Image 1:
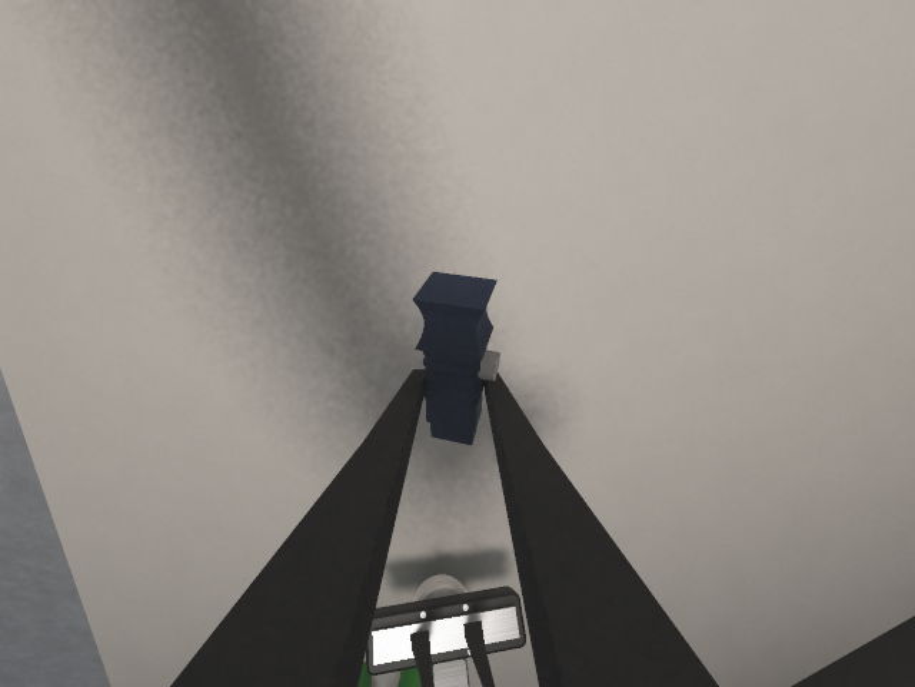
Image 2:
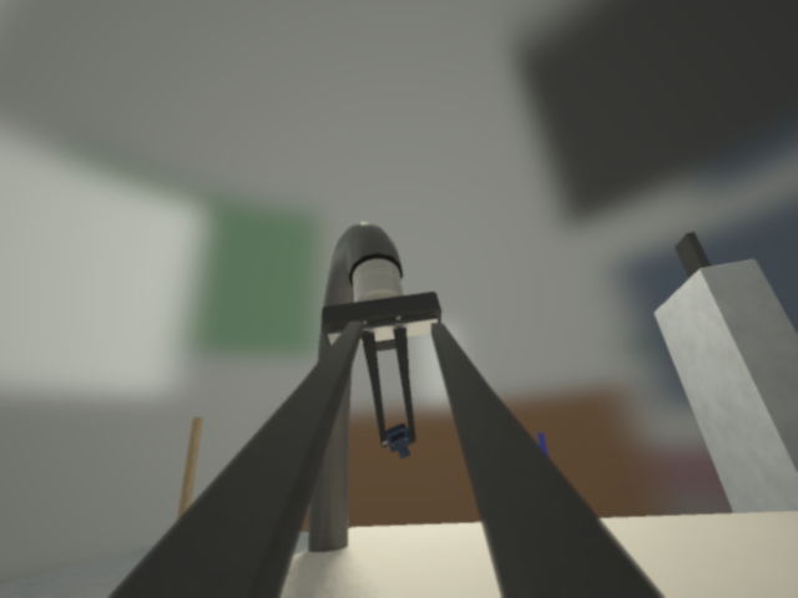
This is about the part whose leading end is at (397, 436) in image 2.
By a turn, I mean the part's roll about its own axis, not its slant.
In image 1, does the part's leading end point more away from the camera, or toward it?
Away
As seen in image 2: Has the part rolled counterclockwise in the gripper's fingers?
Yes
